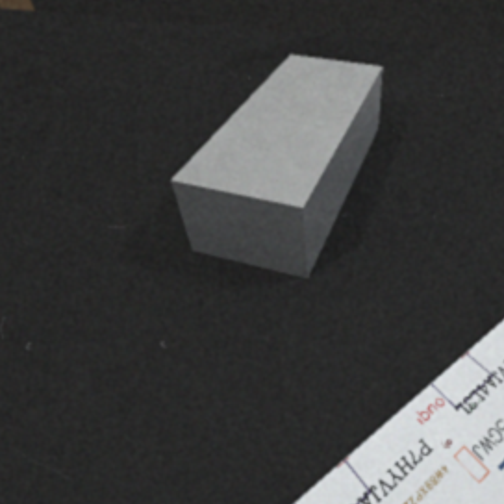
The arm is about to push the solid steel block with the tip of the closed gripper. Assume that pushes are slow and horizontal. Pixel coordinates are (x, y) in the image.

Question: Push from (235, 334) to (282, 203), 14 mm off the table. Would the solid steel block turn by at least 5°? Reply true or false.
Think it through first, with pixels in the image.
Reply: In the image, it goes mostly up.
The center of mass is at (297, 148). Projected to the push's height, it's at (298, 155).
The push's line passes through the center of mass.
Pushing up, through the center of mass, slides it with almost no turn.
Answer: false
